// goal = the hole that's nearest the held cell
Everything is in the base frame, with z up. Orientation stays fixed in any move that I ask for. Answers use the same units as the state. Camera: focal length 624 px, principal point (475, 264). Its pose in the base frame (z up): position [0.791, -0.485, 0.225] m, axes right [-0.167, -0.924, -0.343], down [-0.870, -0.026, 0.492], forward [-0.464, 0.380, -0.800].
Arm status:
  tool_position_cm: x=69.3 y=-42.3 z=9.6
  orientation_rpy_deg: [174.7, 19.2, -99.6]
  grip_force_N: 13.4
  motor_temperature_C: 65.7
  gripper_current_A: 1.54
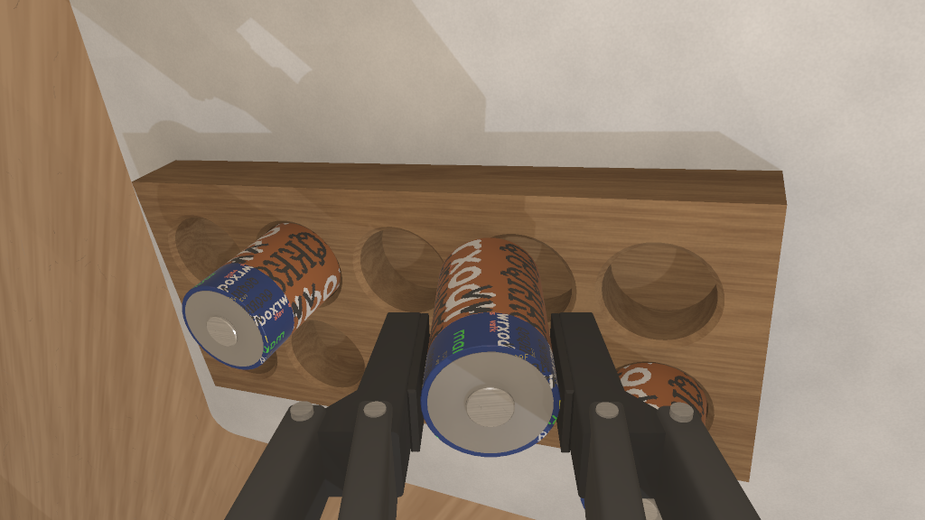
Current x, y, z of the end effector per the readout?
x=69.3 y=-42.3 z=9.6

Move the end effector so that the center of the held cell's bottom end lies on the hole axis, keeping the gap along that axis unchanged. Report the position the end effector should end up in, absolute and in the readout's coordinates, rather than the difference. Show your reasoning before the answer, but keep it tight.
Now at x=69.3 y=-42.3 z=9.6
Move by x=-0.4 y=-0.8 z=0.0
x: 69.3 - 0.4 = 68.9
y: -42.3 - 0.8 = -43.1
z: 9.6 + 0.0 = 9.6
Answer: x=68.9 y=-43.1 z=9.6
